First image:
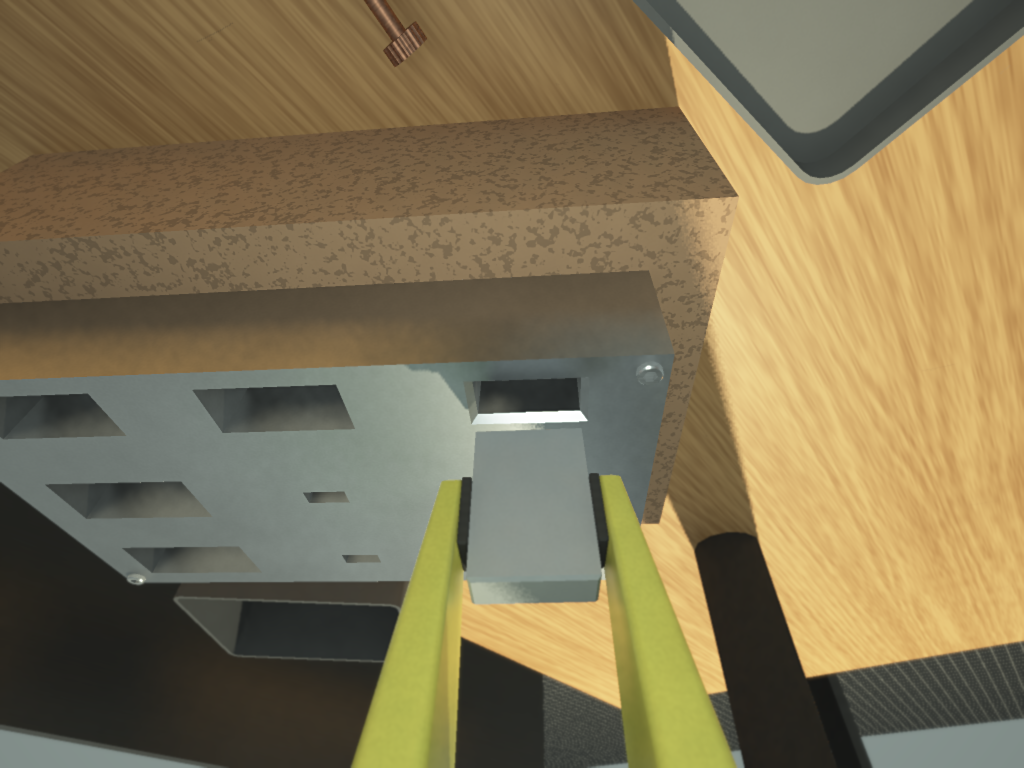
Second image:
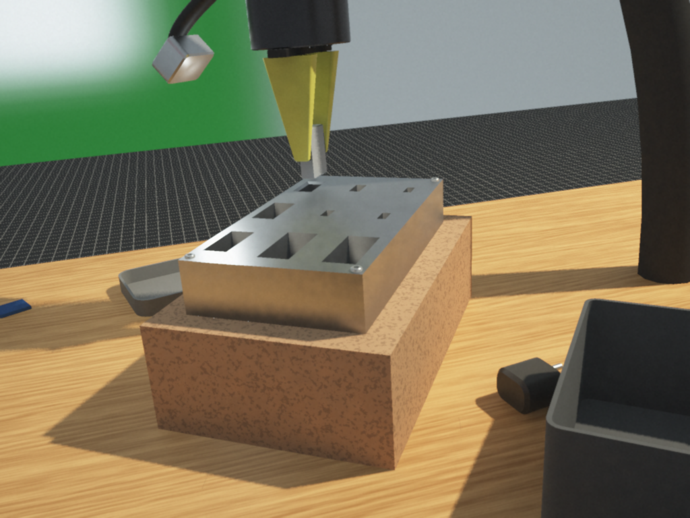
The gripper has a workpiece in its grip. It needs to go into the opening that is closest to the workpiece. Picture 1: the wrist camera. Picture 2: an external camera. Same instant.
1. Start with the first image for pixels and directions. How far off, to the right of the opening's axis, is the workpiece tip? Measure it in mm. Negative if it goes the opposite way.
0

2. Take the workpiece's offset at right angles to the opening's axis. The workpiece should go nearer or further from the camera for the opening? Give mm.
Nearer, 6 mm.

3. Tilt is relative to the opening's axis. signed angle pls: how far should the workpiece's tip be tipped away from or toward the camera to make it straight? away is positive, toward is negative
-2°

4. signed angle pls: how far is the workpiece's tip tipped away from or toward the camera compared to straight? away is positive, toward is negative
+2°

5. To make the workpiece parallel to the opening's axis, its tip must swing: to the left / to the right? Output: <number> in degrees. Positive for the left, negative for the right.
-2

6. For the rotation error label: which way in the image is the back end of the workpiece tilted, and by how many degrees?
Right, 2°
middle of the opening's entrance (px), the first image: (527, 401)
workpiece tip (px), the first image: (528, 442)
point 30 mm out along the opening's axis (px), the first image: (527, 496)
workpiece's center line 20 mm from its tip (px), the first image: (531, 506)
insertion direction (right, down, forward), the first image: [0.03, -0.70, 0.71]
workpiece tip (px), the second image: (314, 175)
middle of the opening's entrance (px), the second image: (309, 186)
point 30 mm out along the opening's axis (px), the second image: (306, 151)
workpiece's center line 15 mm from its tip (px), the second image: (313, 158)
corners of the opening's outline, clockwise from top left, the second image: (295, 190), (308, 181), (322, 182), (309, 191)
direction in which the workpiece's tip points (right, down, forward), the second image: [0.08, 0.94, 0.32]
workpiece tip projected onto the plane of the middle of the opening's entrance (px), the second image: (315, 186)
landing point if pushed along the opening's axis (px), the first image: (528, 416)
